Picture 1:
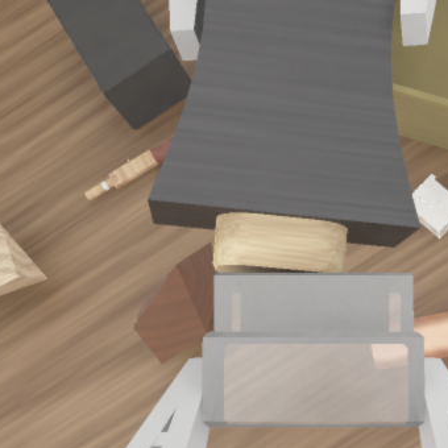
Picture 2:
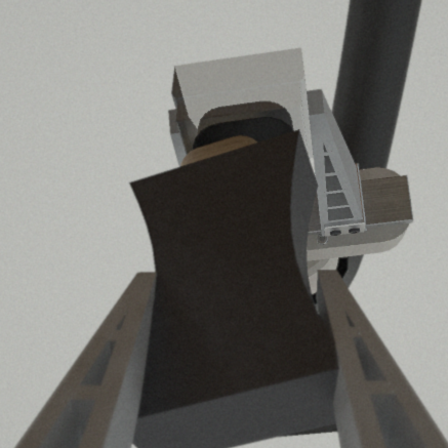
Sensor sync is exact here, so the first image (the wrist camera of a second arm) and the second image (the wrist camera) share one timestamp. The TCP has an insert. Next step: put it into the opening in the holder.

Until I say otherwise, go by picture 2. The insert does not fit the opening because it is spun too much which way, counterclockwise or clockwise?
counterclockwise
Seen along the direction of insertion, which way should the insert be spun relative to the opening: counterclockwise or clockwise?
It should be spun clockwise.
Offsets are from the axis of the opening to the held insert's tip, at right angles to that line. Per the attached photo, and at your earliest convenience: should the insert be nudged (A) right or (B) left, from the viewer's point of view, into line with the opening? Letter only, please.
A
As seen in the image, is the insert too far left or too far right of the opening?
Too far left
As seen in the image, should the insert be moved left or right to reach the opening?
Right
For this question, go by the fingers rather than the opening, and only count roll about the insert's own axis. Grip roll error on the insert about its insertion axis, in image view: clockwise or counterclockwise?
counterclockwise
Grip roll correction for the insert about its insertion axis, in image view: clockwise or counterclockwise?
clockwise
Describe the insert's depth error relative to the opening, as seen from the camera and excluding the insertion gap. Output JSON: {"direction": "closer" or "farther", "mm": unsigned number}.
{"direction": "farther", "mm": 2.8}
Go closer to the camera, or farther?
Closer.
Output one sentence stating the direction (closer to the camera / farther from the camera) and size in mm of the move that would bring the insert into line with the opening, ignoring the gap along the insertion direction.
Move it 2.8 mm closer to the camera.
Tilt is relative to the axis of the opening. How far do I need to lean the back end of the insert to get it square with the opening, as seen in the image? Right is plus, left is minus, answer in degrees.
-4°
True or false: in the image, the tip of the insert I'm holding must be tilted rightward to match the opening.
True
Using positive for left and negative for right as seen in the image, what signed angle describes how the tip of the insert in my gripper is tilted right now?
4°
